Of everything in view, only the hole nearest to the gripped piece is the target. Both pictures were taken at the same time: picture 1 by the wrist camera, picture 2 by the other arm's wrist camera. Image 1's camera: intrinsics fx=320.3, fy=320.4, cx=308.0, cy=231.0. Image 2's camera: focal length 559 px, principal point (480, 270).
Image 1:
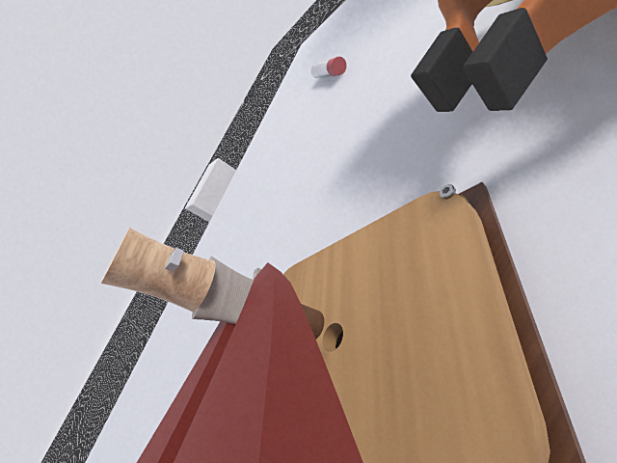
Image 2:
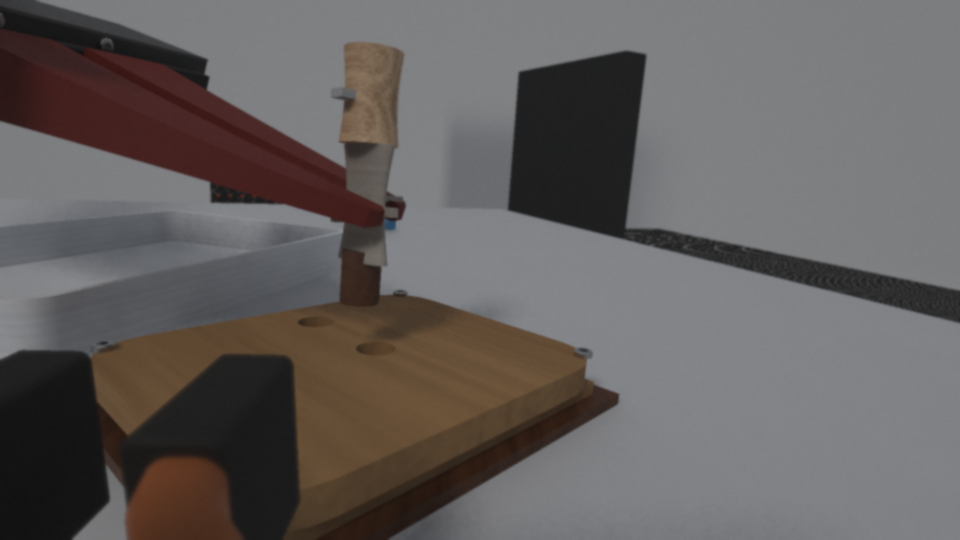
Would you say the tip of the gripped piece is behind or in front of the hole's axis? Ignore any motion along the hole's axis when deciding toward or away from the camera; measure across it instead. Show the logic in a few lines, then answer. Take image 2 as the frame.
Image 2: tip at (359, 302), hole at (375, 348)
Image 1: tip at (315, 325), hole at (332, 337)
Let g be the gap along the axis, d the offset away from image 2's camera, and s the offset to the right in image 2
s ≈ -4.9 mm
In image 2 it looks 12.4 mm out along the axis: 0.94 g + 0.34 d + 0.01 s = 12.4
In image 1 it looks -1.0 mm across the axis (down is positive): 0.99 d - 0.16 s = -1.0
Solving: g = 13.9 mm, d = -1.8 mm
=> In front
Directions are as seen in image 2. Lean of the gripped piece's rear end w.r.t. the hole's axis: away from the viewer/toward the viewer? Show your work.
If it were straight, the gripped piece would be seen about 74° from end-on
It's seen about 79° from end-on
Its rear end leans 79 - 74 = 5° away from the viewer, so its tip points toward the viewer
=> Away
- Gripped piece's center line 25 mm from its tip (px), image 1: (254, 304)
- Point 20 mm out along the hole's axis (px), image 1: (293, 319)
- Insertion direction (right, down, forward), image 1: [0.74, 0.48, 0.48]
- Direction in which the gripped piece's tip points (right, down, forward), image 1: [0.79, 0.41, 0.46]
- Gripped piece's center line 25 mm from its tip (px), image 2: (364, 211)
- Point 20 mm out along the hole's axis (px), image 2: (378, 280)
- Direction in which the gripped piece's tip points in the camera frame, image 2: [-0.08, 0.99, 0.12]
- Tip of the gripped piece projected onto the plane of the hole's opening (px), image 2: (358, 350)
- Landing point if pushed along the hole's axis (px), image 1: (341, 338)
